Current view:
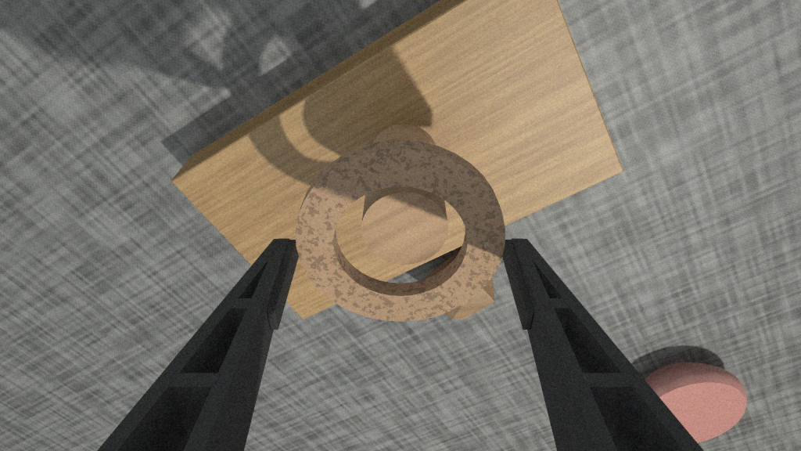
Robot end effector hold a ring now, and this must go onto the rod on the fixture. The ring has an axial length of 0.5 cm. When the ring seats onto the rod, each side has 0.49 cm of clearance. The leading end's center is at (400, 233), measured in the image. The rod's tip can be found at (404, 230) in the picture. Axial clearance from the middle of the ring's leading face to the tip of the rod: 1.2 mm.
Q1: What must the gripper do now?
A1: It's lined up and straight, so guide it straight on.
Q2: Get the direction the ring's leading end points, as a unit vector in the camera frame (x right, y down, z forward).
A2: [0.00, -0.55, 0.84]
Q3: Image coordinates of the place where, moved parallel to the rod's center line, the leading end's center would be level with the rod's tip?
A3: (400, 230)
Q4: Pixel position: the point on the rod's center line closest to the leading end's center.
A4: (404, 232)
